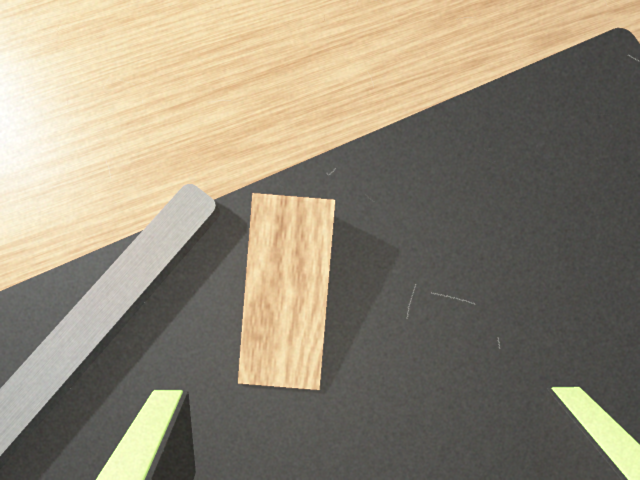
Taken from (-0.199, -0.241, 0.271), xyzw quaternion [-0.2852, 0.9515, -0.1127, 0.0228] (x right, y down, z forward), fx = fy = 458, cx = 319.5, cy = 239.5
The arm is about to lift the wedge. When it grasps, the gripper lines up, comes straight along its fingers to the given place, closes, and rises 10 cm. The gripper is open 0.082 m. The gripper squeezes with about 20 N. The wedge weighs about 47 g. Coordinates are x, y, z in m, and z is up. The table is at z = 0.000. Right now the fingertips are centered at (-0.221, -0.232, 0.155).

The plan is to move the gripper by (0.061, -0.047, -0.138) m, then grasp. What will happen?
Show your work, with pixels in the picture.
Open fingertips: (217, 249) and (362, 249)
Their height above the table: 0.017 m
Way in: clear.
The fingers overlap it by 0.010 m from their tips.
Width at the pads: 0.047 m
Once gripped, the pads press on it about 5° from head-on.
Weight: about 47 g
Center of mass: (289, 269)
The pads can hold that.
Answer: It's held firmly, and lifts cleanly.
